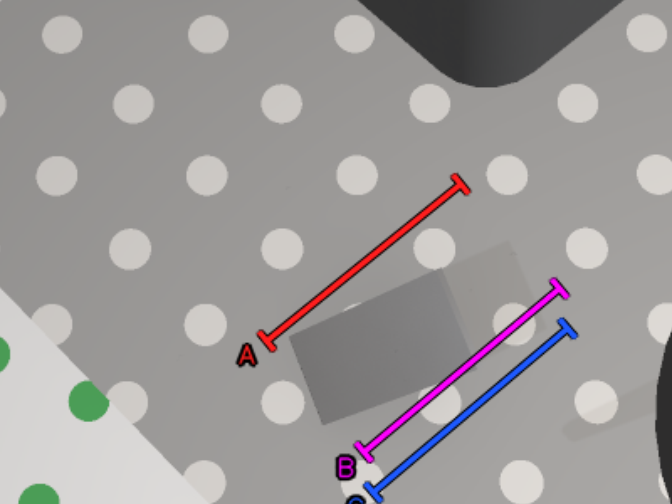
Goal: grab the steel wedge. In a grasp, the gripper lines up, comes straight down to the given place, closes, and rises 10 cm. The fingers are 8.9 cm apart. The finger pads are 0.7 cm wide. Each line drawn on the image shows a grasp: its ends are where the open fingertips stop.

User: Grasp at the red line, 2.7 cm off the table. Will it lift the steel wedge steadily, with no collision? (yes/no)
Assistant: no
